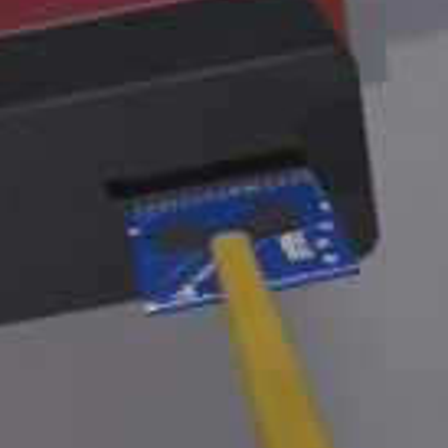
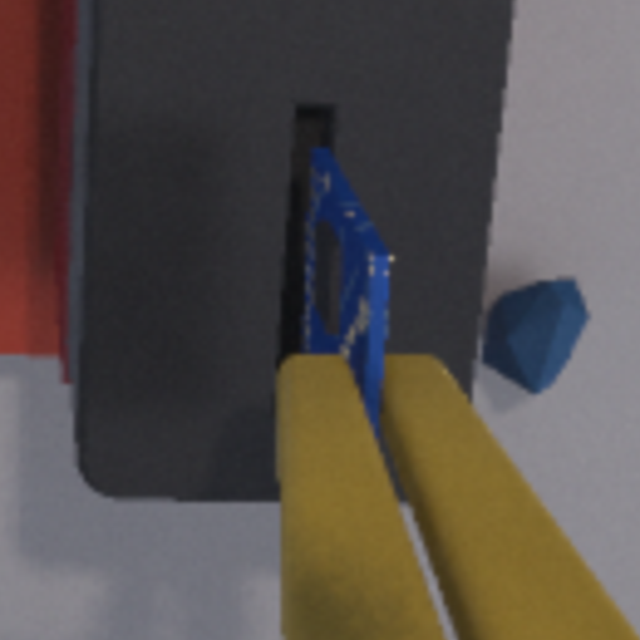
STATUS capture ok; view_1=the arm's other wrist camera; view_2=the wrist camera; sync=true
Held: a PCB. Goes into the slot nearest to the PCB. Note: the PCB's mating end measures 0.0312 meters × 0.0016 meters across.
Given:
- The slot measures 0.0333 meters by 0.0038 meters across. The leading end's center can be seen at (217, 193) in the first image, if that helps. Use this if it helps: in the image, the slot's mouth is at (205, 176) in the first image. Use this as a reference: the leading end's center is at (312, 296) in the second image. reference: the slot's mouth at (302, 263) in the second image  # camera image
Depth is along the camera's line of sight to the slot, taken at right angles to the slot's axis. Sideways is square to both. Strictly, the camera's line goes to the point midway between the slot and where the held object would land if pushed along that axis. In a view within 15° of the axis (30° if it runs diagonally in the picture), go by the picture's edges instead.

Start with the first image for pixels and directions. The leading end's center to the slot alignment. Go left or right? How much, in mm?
1 mm left
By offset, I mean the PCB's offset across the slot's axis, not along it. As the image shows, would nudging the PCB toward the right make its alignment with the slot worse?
Yes
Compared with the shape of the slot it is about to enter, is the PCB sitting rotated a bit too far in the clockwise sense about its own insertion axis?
No
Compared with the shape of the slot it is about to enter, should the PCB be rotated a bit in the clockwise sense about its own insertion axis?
Yes
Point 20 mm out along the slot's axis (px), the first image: (225, 236)
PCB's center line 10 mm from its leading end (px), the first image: (228, 222)
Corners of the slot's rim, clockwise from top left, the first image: (107, 184), (301, 148), (304, 167), (110, 203)
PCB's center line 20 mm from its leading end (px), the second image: (348, 375)
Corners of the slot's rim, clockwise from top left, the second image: (295, 106), (333, 107), (309, 411), (273, 410)
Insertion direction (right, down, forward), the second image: [-0.02, -0.36, 0.93]
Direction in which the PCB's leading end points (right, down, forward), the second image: [-0.05, -0.36, 0.93]
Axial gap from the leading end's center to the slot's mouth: 7 mm
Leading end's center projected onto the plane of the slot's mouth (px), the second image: (303, 273)
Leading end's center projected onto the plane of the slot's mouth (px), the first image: (211, 174)
